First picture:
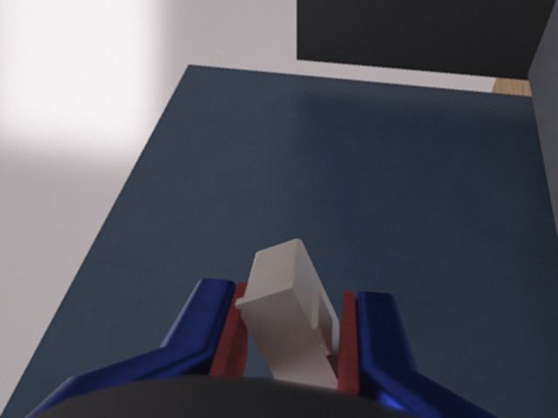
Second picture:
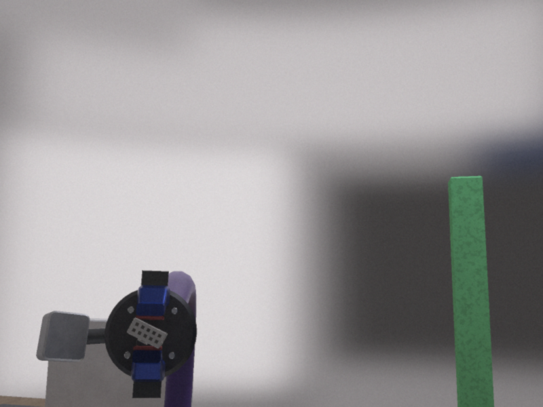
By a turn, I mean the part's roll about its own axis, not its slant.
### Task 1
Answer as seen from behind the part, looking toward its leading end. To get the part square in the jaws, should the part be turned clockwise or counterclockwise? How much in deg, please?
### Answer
clockwise, 25.4°
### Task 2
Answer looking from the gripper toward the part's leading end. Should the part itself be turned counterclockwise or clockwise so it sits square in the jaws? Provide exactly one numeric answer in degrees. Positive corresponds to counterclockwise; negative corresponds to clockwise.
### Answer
-25.4
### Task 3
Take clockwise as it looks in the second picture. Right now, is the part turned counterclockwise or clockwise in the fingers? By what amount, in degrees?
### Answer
clockwise, 25.4°
